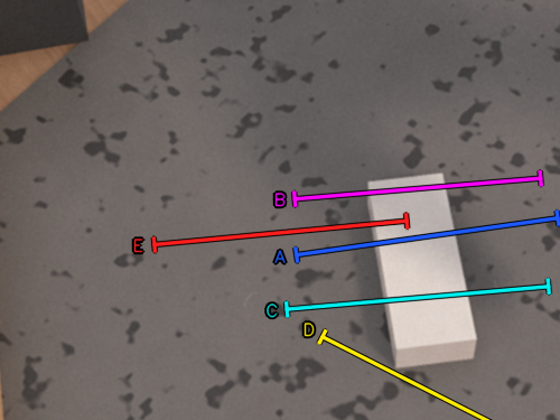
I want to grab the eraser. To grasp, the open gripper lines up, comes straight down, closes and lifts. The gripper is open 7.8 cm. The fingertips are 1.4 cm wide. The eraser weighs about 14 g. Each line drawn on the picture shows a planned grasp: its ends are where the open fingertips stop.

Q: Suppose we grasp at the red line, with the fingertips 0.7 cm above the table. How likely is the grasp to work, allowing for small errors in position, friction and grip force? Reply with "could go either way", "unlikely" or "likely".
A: unlikely
